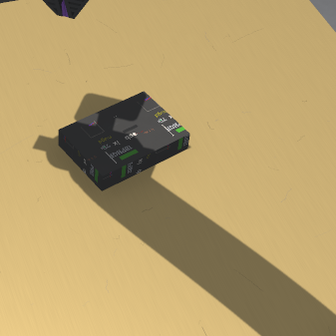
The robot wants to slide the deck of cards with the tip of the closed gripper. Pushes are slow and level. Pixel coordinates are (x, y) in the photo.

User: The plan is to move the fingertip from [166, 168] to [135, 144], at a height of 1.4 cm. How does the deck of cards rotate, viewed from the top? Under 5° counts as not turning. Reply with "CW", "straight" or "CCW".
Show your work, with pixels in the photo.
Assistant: In the photo, it goes mostly left.
The center of mass is at [123, 139].
The push's line passes through the center of mass.
Pushing left, through the center of mass, slides it with almost no turn.
Answer: straight
